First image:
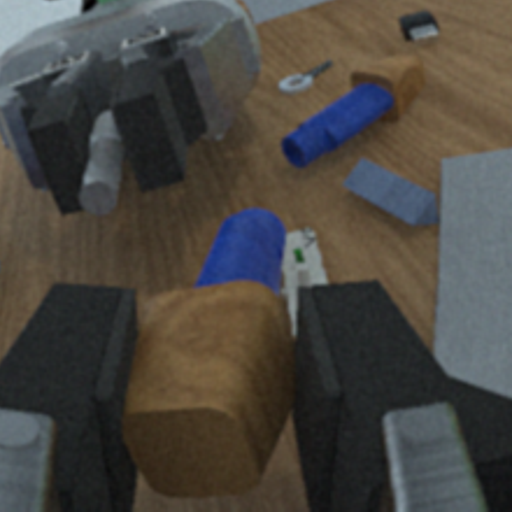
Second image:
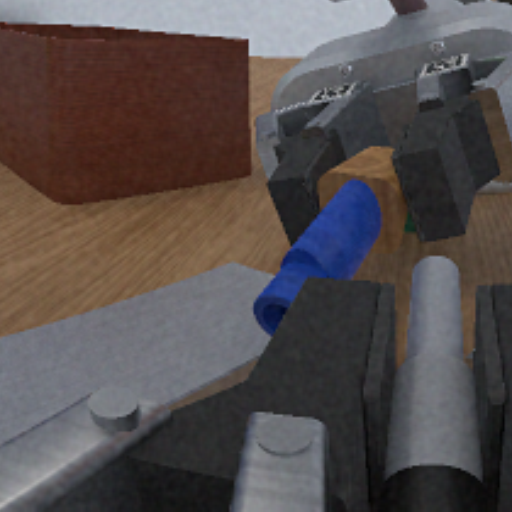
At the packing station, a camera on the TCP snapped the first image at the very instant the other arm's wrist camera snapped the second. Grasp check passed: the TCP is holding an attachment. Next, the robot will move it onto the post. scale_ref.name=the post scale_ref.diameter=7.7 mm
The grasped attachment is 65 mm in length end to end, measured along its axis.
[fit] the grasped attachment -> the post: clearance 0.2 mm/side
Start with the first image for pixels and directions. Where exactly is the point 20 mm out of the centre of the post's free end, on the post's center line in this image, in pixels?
(89, 242)

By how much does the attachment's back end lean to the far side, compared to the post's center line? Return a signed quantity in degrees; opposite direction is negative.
-4

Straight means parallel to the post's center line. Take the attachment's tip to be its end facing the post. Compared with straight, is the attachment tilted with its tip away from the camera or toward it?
It's tilted with its tip away from the camera.

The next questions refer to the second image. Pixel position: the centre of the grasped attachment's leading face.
(281, 320)

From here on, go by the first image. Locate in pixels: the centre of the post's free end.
(98, 198)

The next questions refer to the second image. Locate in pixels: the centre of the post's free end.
(435, 275)

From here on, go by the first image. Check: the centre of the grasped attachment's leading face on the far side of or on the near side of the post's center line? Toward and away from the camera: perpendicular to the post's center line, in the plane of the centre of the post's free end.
Far side

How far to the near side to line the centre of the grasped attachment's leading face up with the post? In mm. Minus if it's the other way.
8.2

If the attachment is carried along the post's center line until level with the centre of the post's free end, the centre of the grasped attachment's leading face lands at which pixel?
(251, 222)

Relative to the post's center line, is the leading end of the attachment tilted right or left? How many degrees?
15° right

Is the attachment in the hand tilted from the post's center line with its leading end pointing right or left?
Right

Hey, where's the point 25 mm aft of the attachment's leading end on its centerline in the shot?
(239, 293)

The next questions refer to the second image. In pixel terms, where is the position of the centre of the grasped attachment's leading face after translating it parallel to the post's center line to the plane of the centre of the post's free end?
(273, 339)

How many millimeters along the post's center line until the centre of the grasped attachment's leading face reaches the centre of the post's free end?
6.4 mm

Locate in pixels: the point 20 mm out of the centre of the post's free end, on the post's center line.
(436, 226)

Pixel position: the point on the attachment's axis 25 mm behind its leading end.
(331, 252)

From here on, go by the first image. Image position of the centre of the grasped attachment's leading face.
(256, 235)

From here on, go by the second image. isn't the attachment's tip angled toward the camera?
no
